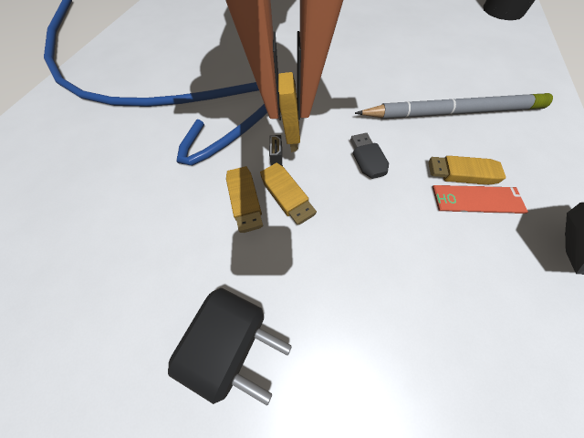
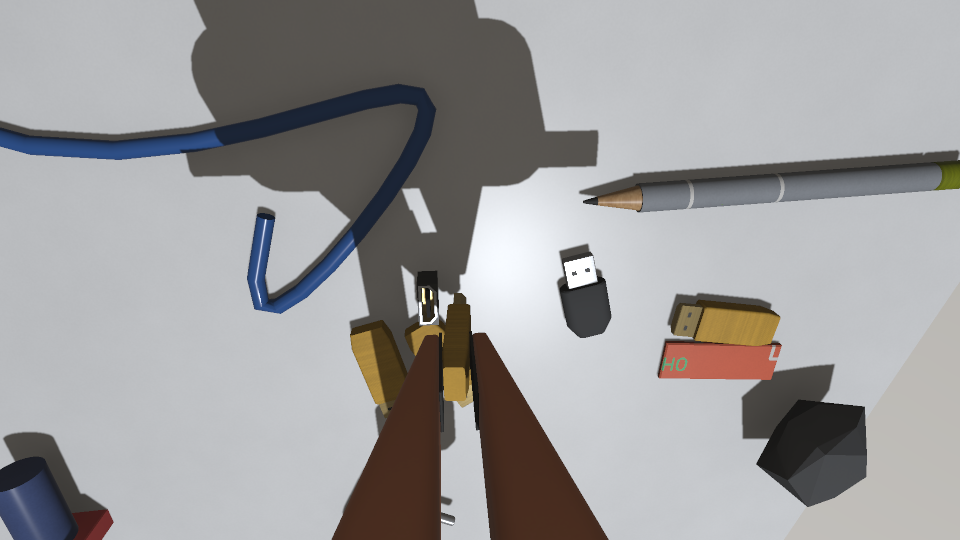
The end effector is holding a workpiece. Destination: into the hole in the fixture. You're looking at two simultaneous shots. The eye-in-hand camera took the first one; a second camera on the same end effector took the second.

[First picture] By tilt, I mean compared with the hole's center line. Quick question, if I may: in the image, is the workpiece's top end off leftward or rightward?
It is off 5° leftward.
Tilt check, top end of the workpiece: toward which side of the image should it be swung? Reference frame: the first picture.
Right
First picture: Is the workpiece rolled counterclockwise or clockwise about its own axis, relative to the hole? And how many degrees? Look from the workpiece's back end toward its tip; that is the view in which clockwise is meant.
0 degrees
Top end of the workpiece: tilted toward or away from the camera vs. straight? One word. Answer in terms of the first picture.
toward
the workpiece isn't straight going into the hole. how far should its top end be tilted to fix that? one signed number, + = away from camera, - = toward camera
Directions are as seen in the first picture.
+6°
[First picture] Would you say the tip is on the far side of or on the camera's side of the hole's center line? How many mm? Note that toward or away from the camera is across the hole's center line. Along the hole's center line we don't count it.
Camera's side, 1.3 mm
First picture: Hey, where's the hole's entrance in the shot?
[275, 145]
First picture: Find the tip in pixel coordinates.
[294, 143]
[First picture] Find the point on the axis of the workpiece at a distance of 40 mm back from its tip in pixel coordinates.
[286, 88]
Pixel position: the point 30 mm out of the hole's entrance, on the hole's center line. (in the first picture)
[270, 104]
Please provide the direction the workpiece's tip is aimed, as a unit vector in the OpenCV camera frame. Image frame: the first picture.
[0.09, 0.34, 0.94]
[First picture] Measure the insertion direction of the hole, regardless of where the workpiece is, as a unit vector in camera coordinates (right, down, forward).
[0.01, 0.44, 0.90]
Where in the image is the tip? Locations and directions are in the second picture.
[460, 308]
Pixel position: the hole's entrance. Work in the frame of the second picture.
[428, 305]
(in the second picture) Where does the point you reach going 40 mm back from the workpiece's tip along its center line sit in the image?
[455, 377]
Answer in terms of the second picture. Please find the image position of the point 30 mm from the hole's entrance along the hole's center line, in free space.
[426, 345]
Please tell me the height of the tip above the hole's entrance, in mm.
2.2 mm
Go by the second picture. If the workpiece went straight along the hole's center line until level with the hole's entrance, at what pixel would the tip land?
[460, 305]
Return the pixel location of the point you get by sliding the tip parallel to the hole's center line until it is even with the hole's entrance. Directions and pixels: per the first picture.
[294, 145]
